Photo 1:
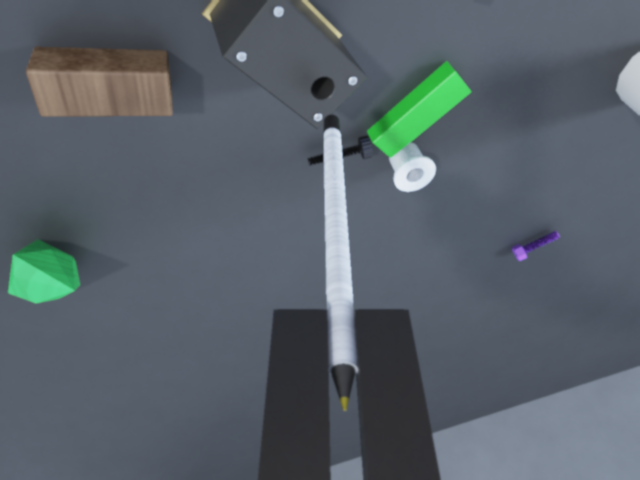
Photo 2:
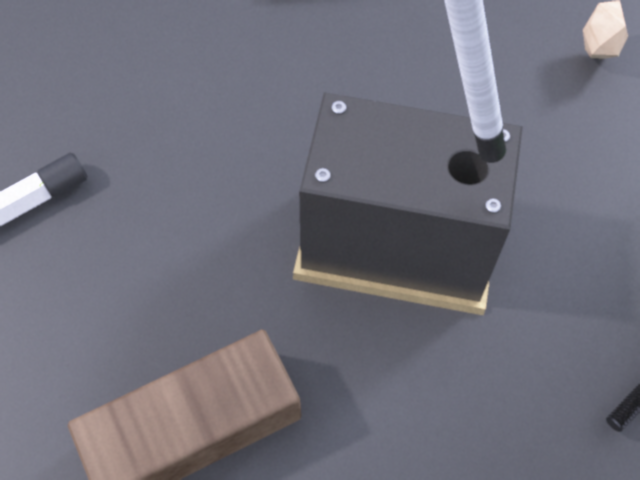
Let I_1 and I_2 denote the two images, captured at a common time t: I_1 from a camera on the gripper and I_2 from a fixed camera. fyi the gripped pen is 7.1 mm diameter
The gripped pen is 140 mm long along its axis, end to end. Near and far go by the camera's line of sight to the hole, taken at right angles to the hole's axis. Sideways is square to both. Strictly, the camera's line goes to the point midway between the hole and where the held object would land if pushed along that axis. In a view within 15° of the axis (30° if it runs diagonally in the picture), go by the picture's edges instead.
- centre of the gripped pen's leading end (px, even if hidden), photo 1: (331, 120)
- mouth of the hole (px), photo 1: (322, 88)
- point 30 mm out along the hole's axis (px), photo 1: (342, 122)
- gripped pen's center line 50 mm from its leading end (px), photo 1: (334, 183)
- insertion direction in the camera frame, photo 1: [-0.27, -0.69, 0.67]
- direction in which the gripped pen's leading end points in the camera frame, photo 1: [0.00, -0.65, 0.76]
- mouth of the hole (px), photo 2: (468, 166)
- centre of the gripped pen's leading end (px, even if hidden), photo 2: (492, 152)
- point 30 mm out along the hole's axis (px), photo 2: (487, 101)
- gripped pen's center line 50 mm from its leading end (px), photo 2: (471, 40)
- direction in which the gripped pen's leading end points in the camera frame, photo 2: [0.26, 0.37, 0.89]
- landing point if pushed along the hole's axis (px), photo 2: (481, 185)
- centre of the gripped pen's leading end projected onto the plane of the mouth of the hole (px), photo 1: (321, 102)
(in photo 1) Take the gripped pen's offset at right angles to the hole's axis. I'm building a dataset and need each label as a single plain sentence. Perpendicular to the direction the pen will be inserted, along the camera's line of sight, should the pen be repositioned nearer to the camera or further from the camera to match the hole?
It should be repositioned nearer to the camera.
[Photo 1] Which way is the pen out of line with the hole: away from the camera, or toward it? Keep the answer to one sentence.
It is out of line away from the camera.
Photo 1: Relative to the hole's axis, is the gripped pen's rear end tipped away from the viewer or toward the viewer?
toward
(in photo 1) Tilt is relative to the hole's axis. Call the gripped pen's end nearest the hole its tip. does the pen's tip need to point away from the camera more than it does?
no
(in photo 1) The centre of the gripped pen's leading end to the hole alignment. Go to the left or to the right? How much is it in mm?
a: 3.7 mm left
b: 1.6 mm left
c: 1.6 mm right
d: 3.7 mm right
d
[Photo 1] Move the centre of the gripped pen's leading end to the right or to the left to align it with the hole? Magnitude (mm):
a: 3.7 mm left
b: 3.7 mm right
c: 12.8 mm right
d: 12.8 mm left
b
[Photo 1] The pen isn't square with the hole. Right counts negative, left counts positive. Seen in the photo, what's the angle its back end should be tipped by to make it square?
-11.5°
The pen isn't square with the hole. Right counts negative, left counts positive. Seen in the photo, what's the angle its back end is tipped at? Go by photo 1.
11.5°
